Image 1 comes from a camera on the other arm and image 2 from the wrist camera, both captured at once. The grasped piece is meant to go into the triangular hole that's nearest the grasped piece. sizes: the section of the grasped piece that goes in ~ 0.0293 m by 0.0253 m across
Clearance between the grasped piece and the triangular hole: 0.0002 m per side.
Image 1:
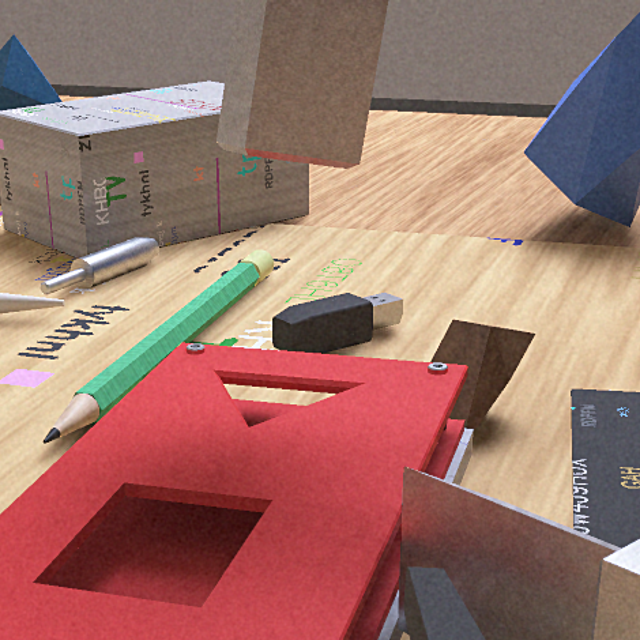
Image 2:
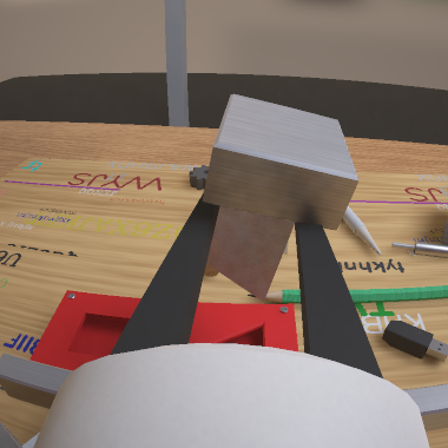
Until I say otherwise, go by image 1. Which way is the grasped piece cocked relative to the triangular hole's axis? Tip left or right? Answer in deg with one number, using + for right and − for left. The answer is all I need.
-10

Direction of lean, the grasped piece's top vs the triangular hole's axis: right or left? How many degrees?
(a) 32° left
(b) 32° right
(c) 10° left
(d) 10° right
d

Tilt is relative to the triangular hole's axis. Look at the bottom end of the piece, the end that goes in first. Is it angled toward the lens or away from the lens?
toward

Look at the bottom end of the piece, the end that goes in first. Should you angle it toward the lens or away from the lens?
away

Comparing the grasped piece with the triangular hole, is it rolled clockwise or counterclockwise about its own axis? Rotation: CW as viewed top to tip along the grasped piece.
Clockwise

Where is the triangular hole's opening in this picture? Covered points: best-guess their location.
x=275, y=392

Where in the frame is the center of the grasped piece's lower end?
x=272, y=157

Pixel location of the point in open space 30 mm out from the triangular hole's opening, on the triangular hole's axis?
x=273, y=246

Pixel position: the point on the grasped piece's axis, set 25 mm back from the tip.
x=294, y=16

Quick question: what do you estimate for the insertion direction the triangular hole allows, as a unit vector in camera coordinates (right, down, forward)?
[0.04, 0.89, 0.45]

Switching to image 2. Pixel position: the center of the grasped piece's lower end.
x=243, y=271

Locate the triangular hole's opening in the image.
x=244, y=346

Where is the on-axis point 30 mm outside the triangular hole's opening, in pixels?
x=244, y=301

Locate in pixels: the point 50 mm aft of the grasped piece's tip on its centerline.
x=277, y=164

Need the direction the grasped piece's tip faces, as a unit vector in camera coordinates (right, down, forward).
[-0.24, 0.84, 0.49]

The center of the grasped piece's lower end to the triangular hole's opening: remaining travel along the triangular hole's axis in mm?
46.9 mm

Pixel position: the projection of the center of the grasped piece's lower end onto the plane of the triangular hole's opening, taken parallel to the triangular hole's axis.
x=244, y=346

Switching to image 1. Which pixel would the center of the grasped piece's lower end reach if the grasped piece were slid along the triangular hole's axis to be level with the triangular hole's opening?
x=275, y=392
